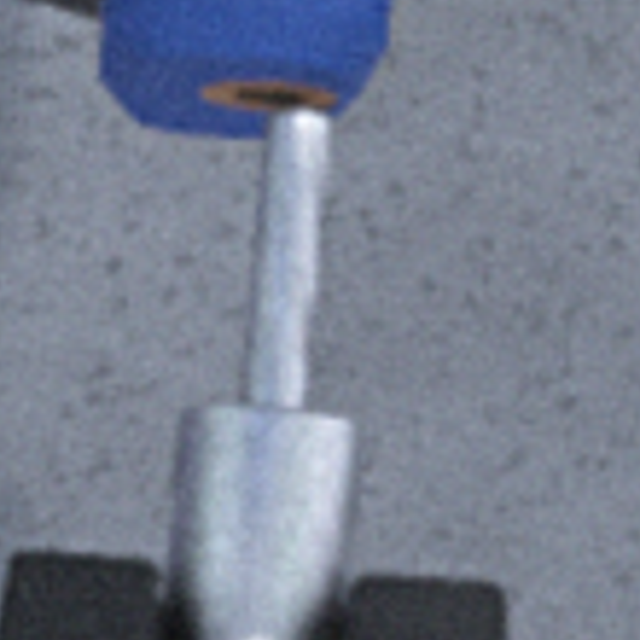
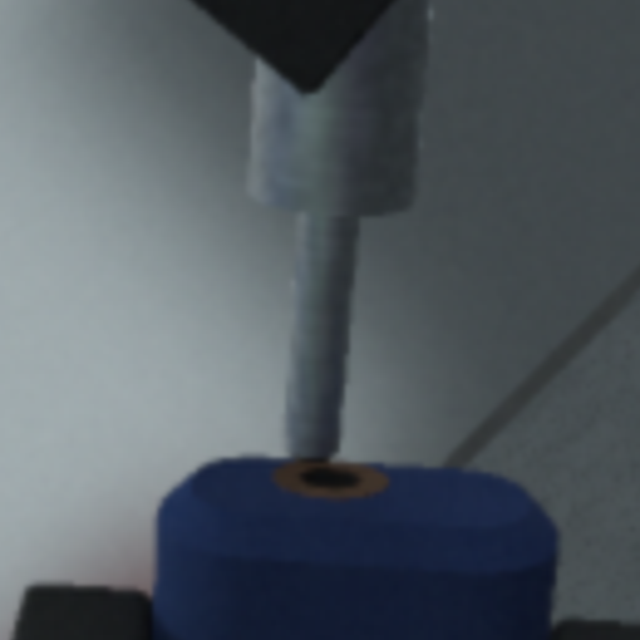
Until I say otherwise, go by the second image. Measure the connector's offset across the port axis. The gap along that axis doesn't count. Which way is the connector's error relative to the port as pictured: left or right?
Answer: Left
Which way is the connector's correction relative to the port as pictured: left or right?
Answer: Right
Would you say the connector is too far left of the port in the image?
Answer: Yes
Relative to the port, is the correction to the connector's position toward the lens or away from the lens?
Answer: Toward the lens
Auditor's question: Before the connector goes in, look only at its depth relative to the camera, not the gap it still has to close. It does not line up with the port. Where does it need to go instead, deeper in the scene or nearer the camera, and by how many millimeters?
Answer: Nearer the camera, 1.8 mm
